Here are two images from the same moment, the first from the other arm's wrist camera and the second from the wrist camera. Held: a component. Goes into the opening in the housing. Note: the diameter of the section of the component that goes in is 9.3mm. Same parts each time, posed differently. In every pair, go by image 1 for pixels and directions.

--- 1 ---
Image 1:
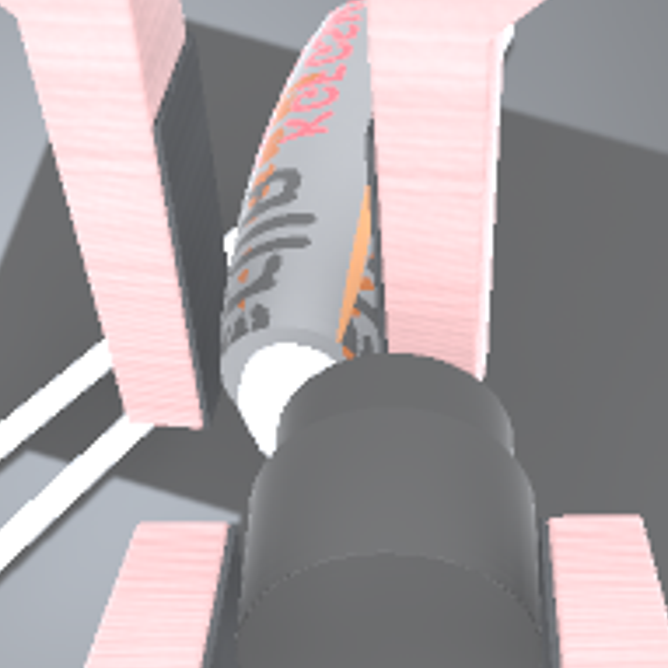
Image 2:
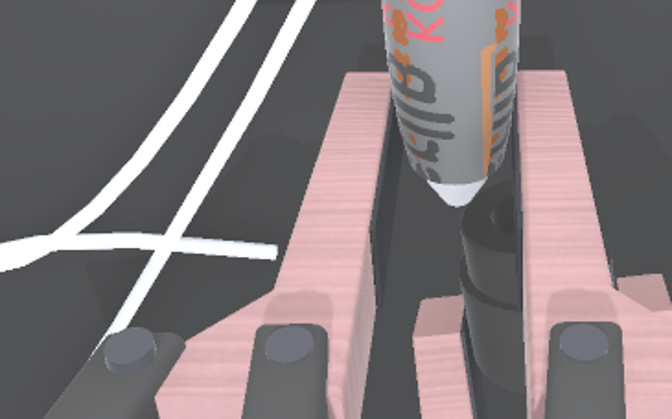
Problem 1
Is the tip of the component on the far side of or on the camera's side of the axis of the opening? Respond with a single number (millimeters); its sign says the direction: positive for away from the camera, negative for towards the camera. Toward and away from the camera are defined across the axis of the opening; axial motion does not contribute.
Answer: 3.4
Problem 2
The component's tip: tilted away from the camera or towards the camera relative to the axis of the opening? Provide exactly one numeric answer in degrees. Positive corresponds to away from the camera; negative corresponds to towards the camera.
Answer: 5
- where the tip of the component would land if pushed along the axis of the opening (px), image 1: (278, 462)

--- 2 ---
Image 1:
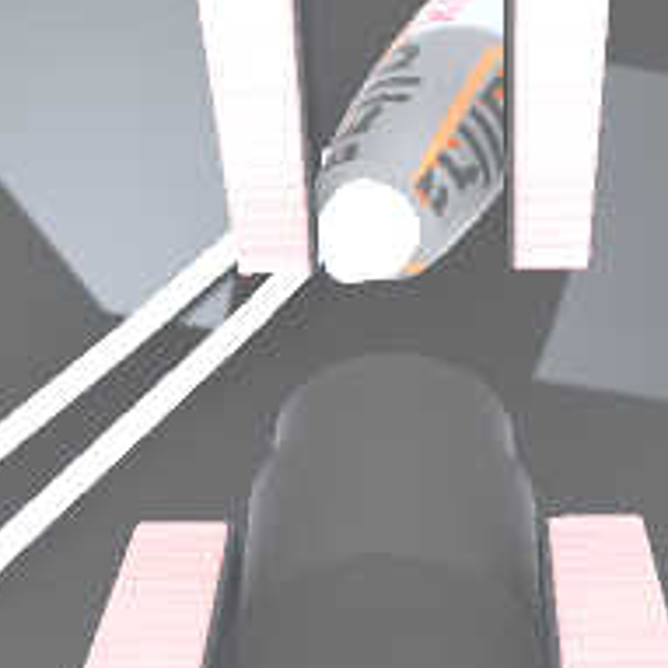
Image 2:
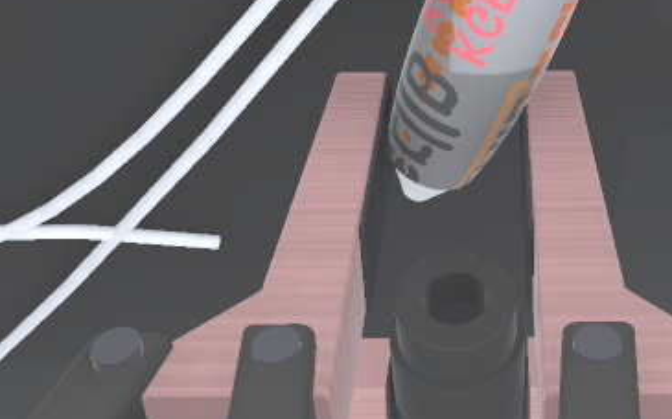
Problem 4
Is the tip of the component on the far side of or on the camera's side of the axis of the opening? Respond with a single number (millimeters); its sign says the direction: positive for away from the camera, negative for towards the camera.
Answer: 0.5
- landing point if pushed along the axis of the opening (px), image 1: (333, 441)
